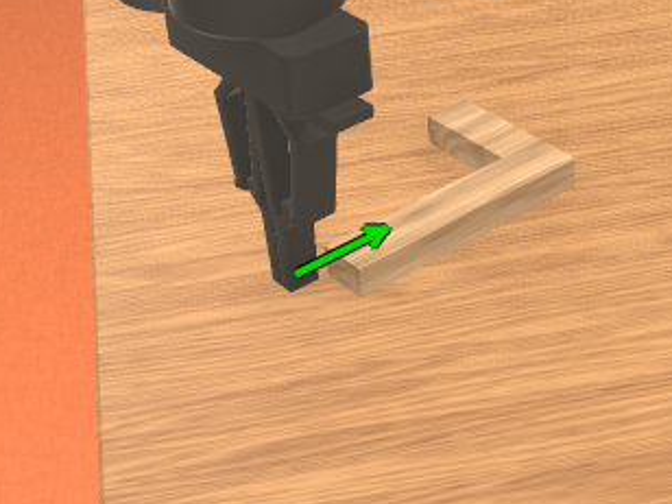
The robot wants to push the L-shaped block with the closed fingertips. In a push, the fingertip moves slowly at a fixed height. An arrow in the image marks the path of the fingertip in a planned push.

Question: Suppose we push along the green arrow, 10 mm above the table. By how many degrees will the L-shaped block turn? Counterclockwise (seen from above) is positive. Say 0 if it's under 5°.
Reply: 0
